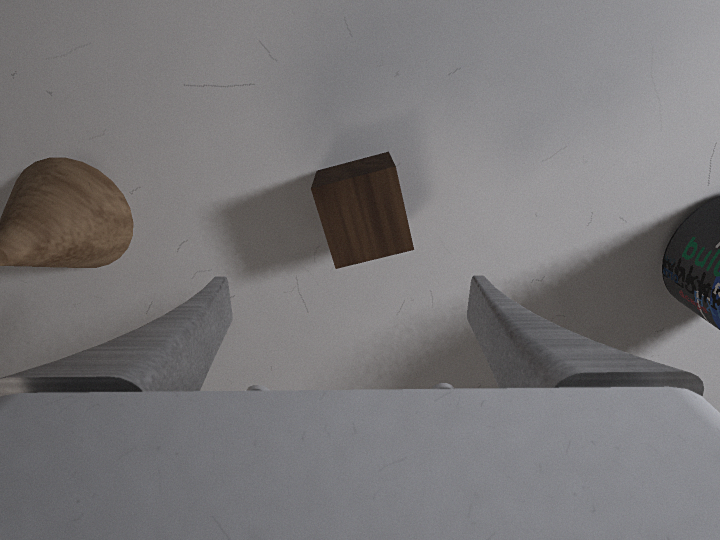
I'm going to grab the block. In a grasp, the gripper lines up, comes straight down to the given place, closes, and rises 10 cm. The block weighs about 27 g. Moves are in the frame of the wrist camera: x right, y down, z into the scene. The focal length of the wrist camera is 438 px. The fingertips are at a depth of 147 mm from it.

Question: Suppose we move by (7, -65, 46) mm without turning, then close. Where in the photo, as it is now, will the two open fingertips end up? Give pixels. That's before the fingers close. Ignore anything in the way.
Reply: (276, 143) and (458, 144)

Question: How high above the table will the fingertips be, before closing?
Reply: 11 mm

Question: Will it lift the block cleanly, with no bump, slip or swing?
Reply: No

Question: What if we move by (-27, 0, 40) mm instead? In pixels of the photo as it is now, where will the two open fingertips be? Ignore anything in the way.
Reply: (194, 292) and (382, 291)

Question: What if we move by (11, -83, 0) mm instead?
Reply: (263, 48) and (501, 49)

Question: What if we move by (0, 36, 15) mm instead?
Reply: (242, 393) and (458, 391)

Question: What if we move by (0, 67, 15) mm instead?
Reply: (242, 479) and (459, 476)

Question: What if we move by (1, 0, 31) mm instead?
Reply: (254, 293) and (451, 292)

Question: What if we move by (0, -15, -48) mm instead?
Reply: (167, 245) and (520, 244)
